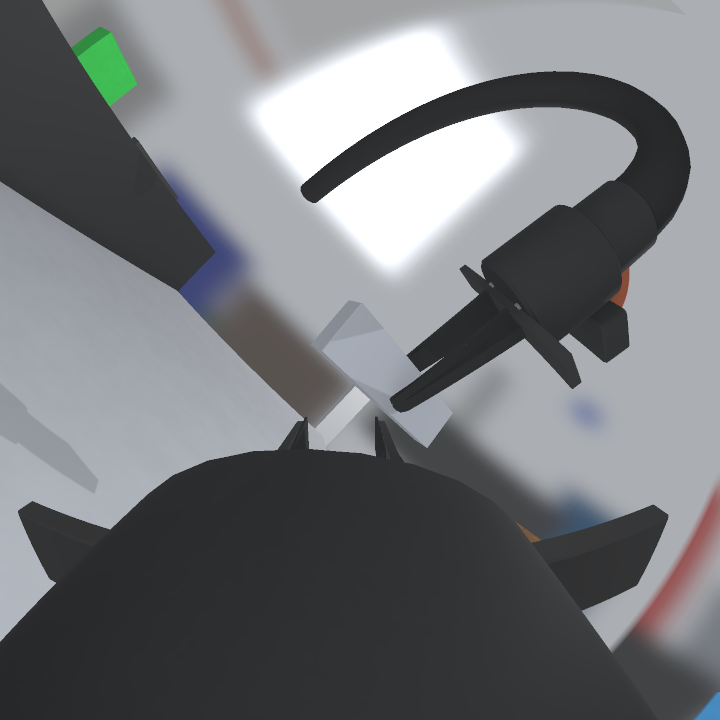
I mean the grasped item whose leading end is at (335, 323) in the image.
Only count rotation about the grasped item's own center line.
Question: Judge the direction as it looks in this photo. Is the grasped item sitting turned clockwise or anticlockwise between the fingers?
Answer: Anticlockwise
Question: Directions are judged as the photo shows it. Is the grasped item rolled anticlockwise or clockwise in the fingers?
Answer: Anticlockwise
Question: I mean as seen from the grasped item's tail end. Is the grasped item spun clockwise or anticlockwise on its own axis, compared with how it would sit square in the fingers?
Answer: Clockwise
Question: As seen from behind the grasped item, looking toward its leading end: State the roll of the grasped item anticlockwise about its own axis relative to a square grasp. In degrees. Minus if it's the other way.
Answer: -30
